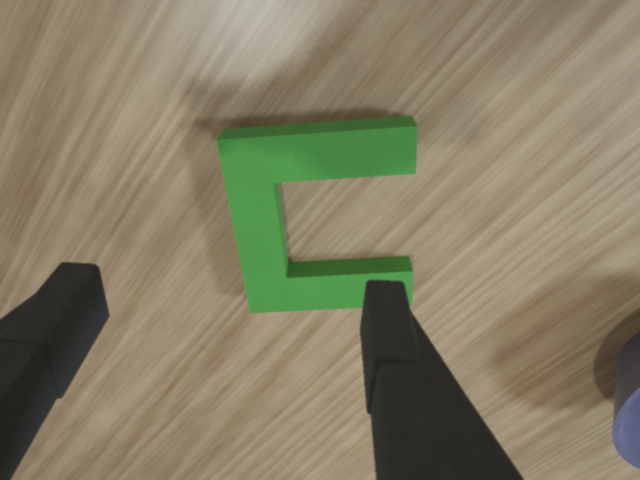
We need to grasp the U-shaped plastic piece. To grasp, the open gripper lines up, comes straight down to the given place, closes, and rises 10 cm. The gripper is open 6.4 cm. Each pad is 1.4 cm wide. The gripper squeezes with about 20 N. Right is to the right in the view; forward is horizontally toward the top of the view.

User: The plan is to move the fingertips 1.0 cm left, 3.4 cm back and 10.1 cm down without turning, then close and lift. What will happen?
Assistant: It's held firmly, and lifts cleanly.

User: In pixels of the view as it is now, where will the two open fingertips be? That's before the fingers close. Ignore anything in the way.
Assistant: (186, 215) and (324, 223)

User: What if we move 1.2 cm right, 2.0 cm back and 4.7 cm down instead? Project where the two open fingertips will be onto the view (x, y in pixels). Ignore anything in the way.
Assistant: (204, 255) and (385, 265)
